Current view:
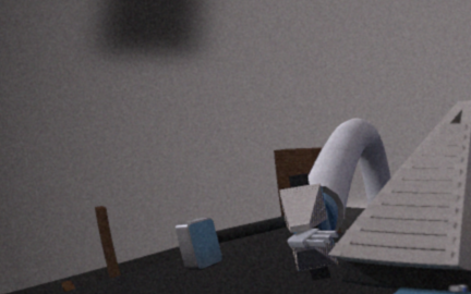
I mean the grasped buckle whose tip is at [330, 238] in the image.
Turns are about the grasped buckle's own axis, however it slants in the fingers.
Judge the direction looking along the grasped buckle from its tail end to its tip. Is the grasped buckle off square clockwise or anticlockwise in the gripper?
Clockwise

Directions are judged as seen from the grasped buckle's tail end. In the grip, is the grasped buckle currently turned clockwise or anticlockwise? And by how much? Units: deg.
Clockwise, 16 degrees

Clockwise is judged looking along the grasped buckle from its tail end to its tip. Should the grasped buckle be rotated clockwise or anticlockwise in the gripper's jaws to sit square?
Anticlockwise
